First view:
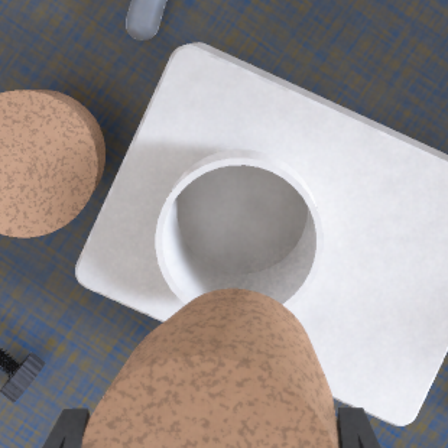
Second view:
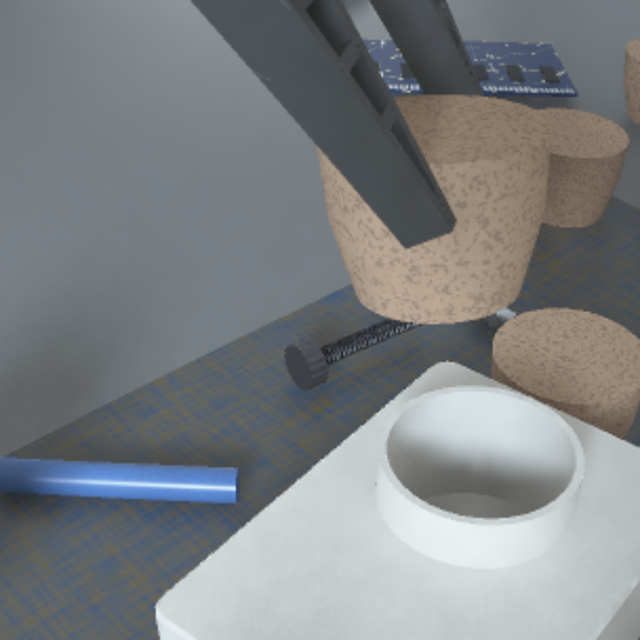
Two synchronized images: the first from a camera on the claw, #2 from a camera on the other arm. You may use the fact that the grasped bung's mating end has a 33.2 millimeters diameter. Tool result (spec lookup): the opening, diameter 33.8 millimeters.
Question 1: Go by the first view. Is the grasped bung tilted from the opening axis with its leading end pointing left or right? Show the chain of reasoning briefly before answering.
Leading end at [237, 360]
10 mm back along its center line: [228, 398]
If it were straight, that would be at [235, 391]
The difference has a component of 7.1 px left
At about 6.42 px/mm, that's 7.1 / 6.42 = 1.1 mm
Its back end leans asin(1.1 / 10) = 6° that way, so its leading end points right
Answer: Right

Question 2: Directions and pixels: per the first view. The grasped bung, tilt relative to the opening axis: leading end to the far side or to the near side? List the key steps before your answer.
If it were straight, the grasped bung would be seen about 26° from end-on
It's seen about 34° from end-on
Its back end leans 34 - 26 = 8° to the far side, so its leading end points to the near side
Answer: Near side

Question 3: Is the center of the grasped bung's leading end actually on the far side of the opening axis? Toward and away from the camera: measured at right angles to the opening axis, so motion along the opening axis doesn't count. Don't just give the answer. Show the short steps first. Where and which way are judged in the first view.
The first view: leading end at [237, 360], opening at [239, 241]
The second view: leading end at [438, 285], opening at [481, 450]
Let g be the gap along the axis, d the offset away from the first view's camera, and s the offset to the right in the first view
s ≈ 1.2 mm
In the first view it looks 19.5 mm out along the axis: 0.3 g + 0.95 d - 0.01 s = 19.5
In the second view it looks 25.1 mm out along the axis: 0.75 g + 0.08 d - 0.66 s = 25.1
Solving: g = 33.5 mm, d = 10.0 mm
Answer: Yes
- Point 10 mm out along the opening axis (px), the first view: [238, 256]
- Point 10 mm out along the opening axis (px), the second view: [487, 407]
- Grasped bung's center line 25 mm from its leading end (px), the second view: [433, 135]
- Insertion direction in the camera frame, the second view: [-0.05, 0.75, 0.66]
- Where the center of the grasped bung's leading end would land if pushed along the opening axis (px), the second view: [426, 443]
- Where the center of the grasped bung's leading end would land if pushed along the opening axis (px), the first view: [241, 286]

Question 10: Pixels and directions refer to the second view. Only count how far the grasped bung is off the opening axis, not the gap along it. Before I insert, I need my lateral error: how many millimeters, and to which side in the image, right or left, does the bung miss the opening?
9.9 mm, left

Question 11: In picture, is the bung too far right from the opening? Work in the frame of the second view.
No

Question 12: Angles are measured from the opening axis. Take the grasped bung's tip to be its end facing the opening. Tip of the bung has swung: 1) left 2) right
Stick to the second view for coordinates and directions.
2

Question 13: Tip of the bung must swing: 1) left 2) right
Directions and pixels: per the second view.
1

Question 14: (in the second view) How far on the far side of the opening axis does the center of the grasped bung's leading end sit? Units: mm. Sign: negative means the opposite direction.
0.4
